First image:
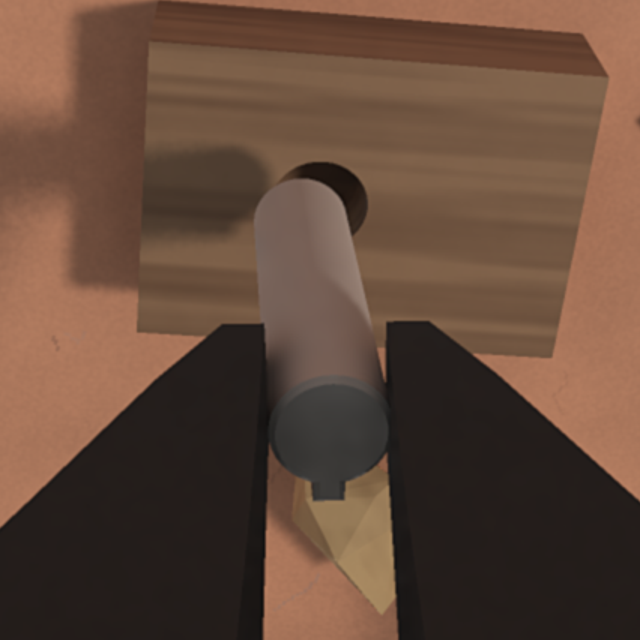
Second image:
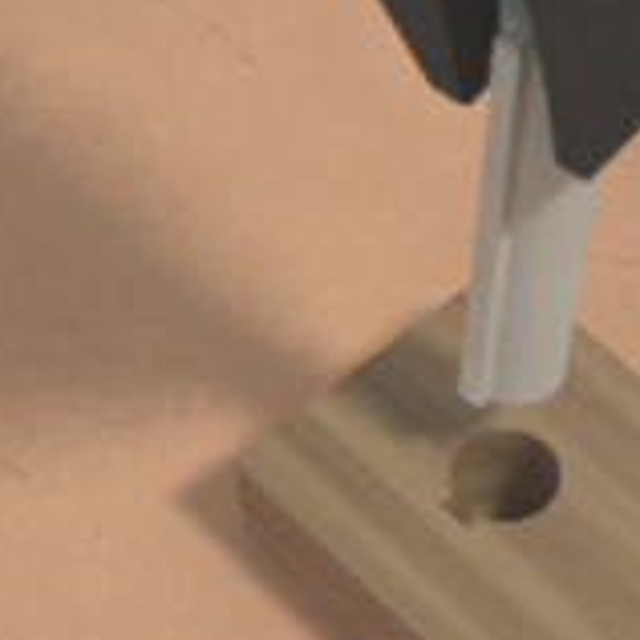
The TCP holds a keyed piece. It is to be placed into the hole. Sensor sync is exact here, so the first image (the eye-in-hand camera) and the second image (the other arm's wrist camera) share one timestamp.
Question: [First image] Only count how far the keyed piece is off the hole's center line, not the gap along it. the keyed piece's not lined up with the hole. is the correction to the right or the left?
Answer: to the right
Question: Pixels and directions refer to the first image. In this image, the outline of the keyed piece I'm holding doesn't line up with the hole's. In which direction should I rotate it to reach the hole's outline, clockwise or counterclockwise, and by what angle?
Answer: Clockwise, 3.7°.
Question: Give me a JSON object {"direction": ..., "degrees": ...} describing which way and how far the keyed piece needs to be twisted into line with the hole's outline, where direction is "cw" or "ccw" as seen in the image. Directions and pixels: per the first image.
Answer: {"direction": "cw", "degrees": 3.7}
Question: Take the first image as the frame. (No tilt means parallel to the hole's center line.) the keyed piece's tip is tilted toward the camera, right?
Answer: no
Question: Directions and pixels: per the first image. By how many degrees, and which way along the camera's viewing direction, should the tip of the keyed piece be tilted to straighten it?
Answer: 4.6° toward the camera
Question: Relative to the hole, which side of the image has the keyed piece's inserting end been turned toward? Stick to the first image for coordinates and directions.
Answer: Left
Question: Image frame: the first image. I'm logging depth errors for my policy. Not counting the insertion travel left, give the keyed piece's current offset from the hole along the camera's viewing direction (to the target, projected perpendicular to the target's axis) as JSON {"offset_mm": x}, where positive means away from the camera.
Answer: {"offset_mm": -4.4}
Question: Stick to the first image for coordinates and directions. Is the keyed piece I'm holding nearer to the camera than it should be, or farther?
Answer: It's nearer than it should be.
